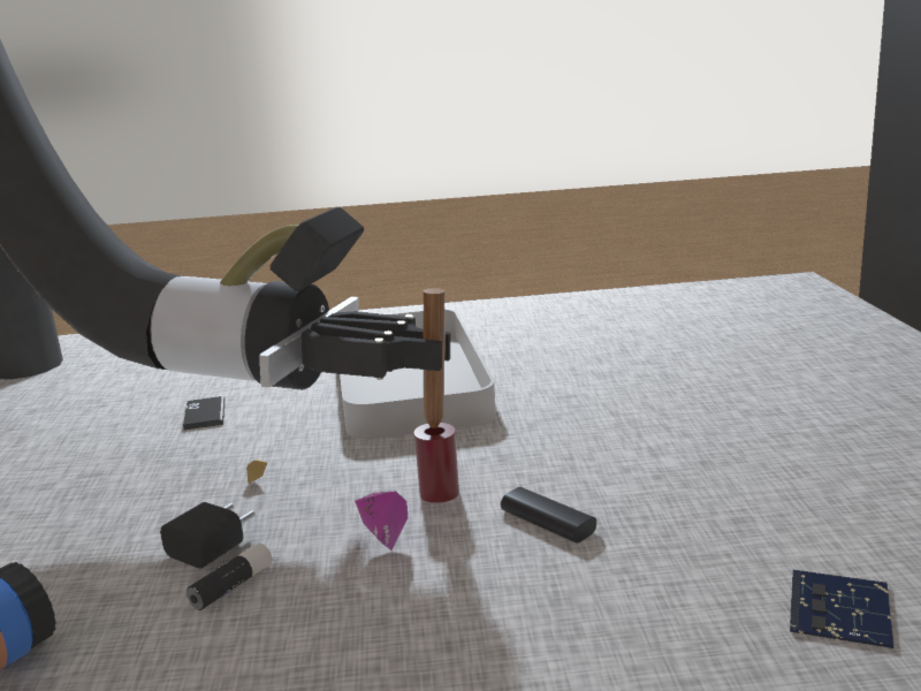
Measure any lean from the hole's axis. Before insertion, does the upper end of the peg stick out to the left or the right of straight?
right

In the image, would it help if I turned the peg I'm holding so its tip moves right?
Yes
